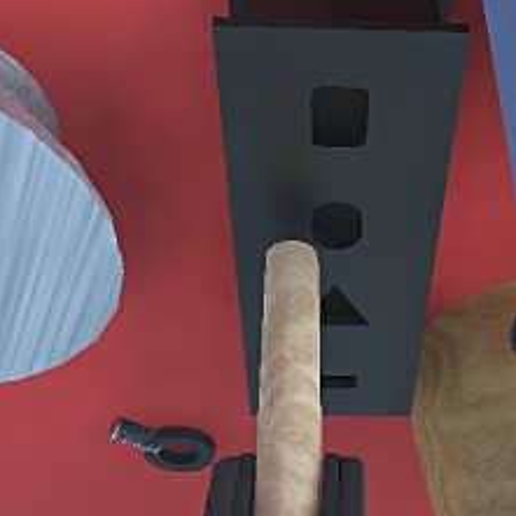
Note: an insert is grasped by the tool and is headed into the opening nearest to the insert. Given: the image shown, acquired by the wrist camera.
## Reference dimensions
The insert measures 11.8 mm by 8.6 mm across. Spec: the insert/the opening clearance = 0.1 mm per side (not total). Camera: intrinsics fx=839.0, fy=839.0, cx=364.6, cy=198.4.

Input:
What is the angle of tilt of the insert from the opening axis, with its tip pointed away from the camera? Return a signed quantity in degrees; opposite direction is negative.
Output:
+1

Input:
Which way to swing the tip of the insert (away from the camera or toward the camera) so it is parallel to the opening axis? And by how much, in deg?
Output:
Toward, 1 degree

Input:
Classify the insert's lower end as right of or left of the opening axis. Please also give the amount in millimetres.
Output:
Left, 7.3 mm

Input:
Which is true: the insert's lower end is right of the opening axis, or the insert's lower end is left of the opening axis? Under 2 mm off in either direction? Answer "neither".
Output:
Left

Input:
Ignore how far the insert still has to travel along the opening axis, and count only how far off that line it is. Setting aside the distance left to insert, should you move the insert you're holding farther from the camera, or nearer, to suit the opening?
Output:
Nearer

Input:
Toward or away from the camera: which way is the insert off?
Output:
Away from the camera

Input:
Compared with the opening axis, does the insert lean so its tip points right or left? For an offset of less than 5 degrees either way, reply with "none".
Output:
none

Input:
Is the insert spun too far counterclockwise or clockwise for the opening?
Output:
Counterclockwise

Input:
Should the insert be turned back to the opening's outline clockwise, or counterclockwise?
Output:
clockwise

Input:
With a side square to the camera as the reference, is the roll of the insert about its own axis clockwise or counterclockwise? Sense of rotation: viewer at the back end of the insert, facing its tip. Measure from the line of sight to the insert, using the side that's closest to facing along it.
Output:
Counterclockwise
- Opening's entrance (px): (336,226)
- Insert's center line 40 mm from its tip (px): (288,486)
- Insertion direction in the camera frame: [-0.02, -0.70, 0.71]
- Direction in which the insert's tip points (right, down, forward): [-0.05, -0.69, 0.72]
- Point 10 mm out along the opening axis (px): (336,270)
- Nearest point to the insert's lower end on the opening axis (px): (336,253)
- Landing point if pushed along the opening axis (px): (294,237)
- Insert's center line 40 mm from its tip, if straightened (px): (280,488)
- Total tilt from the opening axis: 2 degrees
